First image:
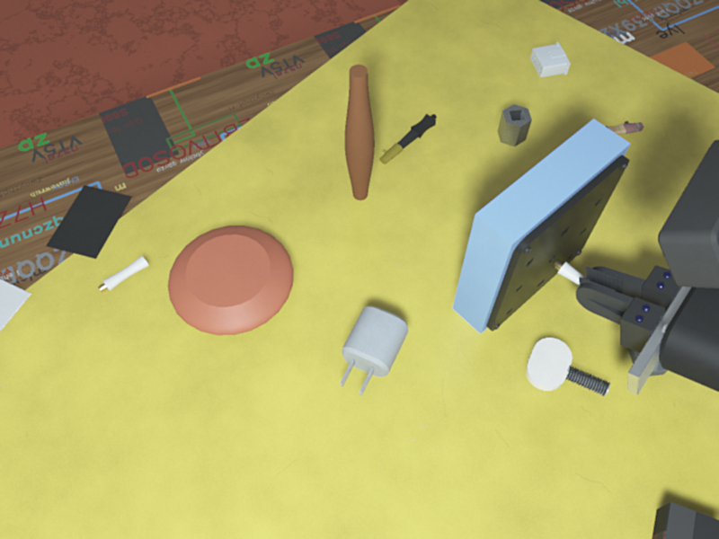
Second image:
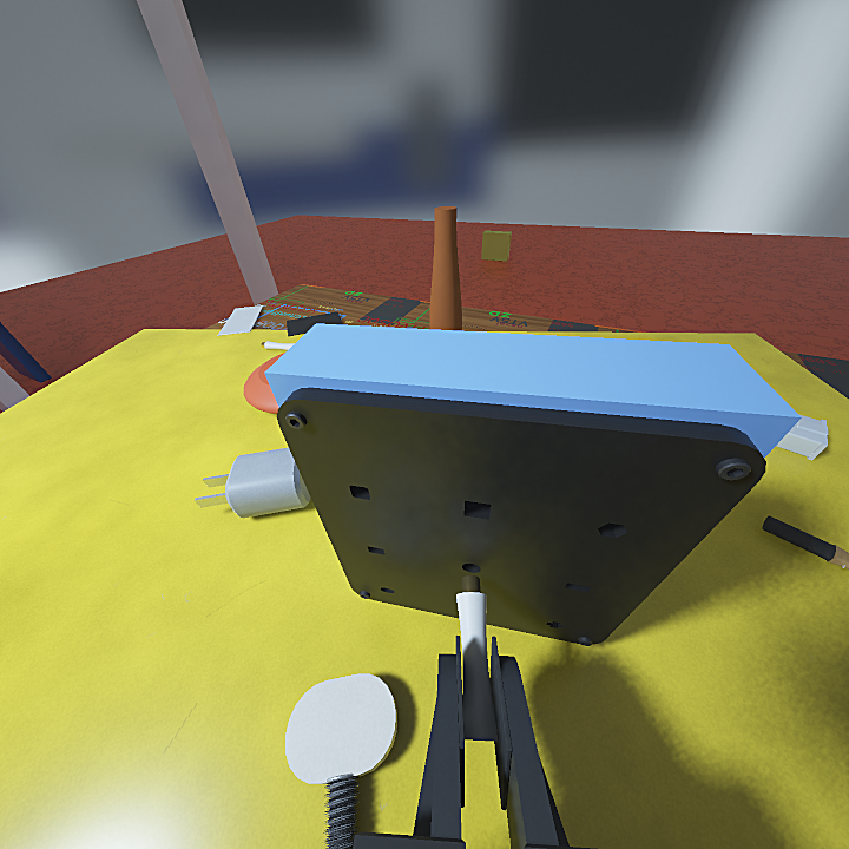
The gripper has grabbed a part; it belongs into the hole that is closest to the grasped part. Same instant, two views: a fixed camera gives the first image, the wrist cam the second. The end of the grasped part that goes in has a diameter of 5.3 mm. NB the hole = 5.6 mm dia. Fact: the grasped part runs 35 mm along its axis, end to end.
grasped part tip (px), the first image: (554, 262)
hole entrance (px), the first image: (552, 259)
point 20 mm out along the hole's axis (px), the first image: (578, 280)
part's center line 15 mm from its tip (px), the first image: (576, 277)
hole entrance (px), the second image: (471, 568)
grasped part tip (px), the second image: (470, 578)
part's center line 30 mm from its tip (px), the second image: (478, 713)
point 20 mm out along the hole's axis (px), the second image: (463, 644)
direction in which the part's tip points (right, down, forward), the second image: [0.04, -0.73, 0.69]
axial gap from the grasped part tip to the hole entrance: 2.5 mm
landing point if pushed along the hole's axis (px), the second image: (471, 570)
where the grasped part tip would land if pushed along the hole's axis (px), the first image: (551, 260)
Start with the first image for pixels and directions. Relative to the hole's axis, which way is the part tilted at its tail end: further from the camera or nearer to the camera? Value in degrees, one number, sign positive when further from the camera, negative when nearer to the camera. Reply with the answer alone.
10.0
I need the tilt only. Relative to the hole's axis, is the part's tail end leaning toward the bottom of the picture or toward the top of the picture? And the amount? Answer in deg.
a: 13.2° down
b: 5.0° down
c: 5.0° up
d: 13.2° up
c
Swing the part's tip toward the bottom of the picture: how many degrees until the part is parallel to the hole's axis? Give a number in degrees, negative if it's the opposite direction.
-5.0
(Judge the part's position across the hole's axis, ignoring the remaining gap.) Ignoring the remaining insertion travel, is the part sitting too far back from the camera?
Yes.
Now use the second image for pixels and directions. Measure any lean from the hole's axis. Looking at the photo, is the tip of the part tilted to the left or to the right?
To the left.
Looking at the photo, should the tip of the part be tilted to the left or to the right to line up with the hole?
To the right.
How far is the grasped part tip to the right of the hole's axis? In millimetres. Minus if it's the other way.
0.1
